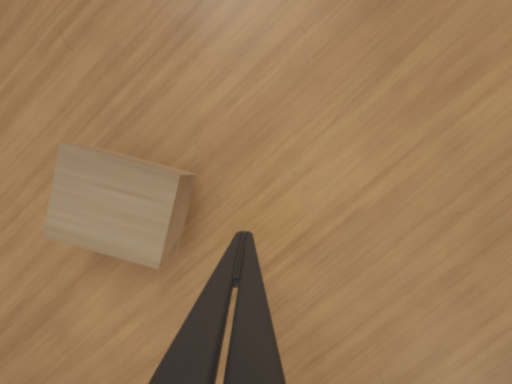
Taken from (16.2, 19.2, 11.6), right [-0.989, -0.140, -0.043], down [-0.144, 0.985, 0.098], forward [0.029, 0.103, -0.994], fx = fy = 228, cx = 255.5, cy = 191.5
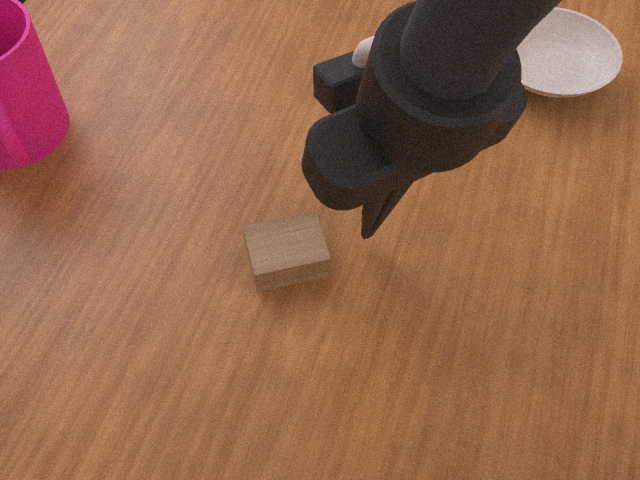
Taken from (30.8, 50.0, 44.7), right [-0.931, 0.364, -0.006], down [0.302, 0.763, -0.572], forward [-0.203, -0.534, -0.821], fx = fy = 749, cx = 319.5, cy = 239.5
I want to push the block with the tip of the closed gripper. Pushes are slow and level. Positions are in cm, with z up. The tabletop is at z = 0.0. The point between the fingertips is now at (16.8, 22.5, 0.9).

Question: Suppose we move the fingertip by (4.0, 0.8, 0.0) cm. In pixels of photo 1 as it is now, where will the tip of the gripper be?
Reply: (161, 238)

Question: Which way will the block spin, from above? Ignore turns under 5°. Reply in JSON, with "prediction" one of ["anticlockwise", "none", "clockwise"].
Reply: {"prediction": "clockwise"}
